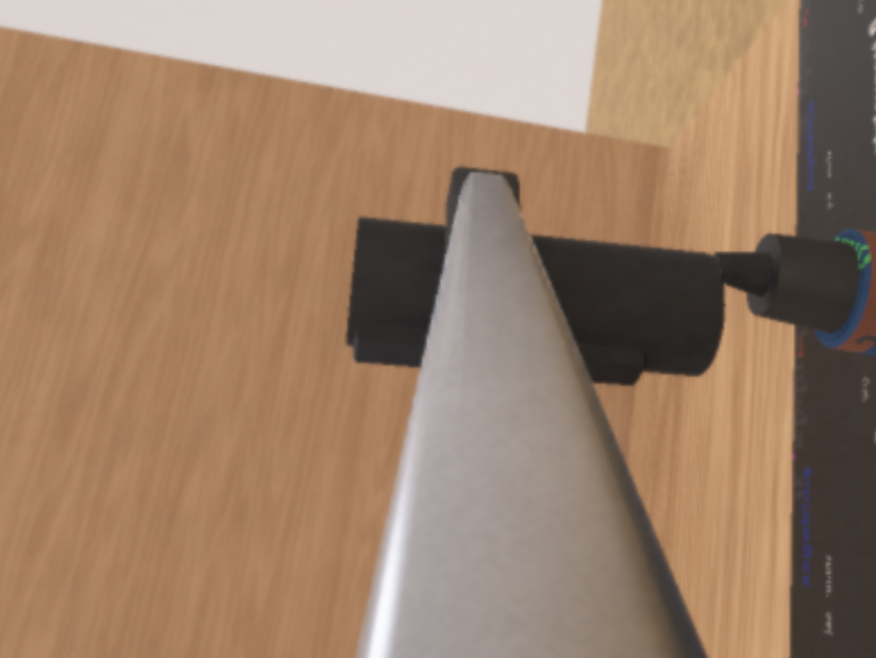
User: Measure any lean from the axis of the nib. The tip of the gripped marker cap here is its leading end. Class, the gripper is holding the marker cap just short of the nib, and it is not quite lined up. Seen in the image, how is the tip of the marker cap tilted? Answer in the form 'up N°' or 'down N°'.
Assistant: up 4.1°
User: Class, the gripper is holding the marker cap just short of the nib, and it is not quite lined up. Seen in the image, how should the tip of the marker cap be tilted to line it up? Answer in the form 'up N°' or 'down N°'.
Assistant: down 4.1°
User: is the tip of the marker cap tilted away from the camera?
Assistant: yes
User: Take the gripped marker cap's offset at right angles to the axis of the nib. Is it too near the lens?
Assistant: Yes
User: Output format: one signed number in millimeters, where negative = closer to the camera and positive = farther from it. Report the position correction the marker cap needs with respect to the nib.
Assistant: 6
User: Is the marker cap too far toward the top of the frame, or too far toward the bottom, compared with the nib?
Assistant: Too far toward the bottom
